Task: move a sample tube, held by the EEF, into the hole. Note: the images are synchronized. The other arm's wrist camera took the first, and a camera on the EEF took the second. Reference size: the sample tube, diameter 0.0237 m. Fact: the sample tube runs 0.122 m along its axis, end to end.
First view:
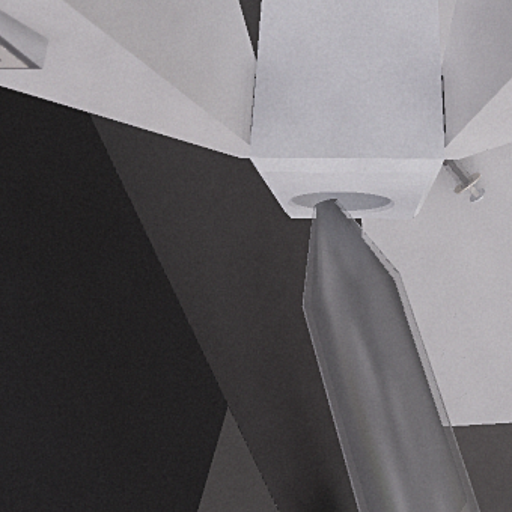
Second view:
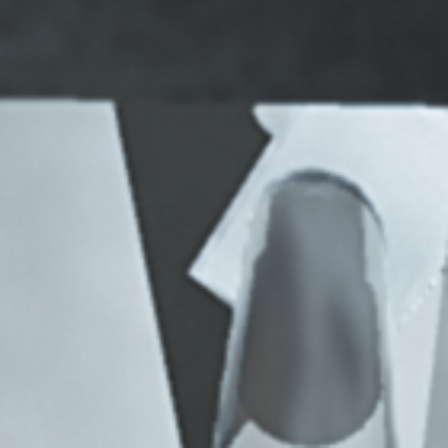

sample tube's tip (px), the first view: (325, 203)
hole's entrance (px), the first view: (341, 204)
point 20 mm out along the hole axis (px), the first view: (339, 285)
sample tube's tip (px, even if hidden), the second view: (315, 204)
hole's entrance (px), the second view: (315, 242)
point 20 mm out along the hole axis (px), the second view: (284, 264)
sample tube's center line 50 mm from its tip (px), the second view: (311, 327)
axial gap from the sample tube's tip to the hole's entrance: 1.0 mm
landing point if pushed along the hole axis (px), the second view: (317, 203)
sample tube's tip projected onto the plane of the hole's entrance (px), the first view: (325, 198)
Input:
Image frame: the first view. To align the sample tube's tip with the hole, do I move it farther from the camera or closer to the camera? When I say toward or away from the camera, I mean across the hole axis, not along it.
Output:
farther
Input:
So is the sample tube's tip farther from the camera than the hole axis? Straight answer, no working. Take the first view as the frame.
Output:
no
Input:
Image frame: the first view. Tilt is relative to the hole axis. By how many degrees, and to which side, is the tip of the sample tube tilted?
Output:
18.3° to the left
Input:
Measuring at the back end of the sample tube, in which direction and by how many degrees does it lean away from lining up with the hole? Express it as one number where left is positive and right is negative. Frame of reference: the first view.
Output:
-18.3°
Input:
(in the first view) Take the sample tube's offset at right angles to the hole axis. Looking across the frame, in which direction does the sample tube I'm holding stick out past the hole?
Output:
To the left.
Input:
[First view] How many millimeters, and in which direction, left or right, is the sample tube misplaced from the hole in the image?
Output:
4.0 mm, left
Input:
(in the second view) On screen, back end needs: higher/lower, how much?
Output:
Higher, 11.2°
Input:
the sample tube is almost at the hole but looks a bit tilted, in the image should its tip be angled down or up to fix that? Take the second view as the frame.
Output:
its tip should be angled down.
